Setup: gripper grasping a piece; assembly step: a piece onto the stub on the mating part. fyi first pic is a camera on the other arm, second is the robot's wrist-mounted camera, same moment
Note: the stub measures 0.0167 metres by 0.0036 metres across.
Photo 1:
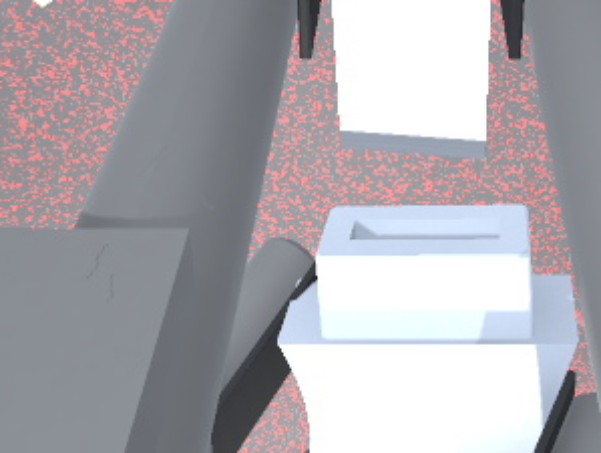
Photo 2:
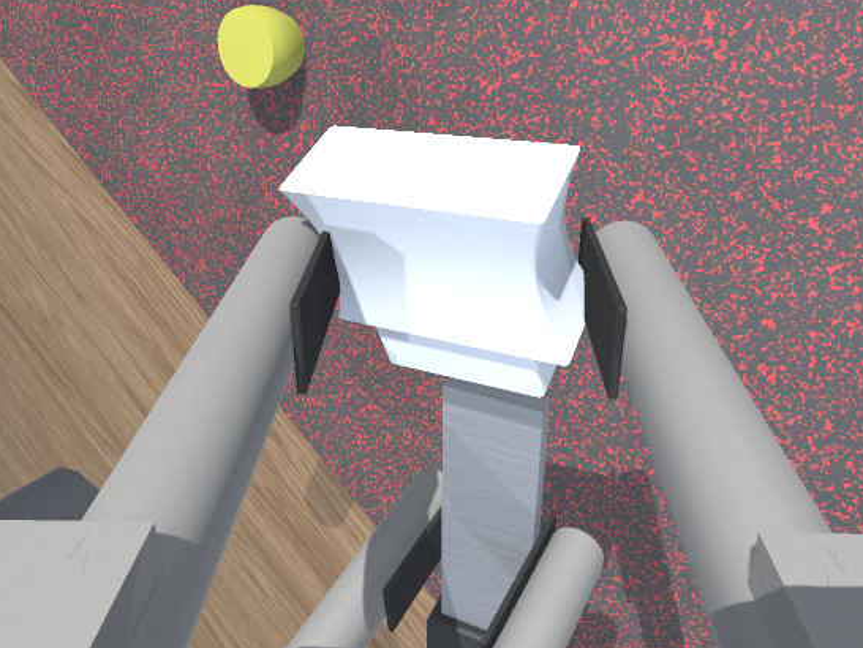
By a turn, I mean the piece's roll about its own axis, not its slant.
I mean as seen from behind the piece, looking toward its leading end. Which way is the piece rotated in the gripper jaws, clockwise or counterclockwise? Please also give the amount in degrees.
23° clockwise
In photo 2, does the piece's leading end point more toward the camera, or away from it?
away
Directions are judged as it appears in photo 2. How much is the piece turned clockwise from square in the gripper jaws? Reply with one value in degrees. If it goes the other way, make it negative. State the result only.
23
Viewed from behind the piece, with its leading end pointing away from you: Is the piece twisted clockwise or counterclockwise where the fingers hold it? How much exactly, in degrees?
23° clockwise
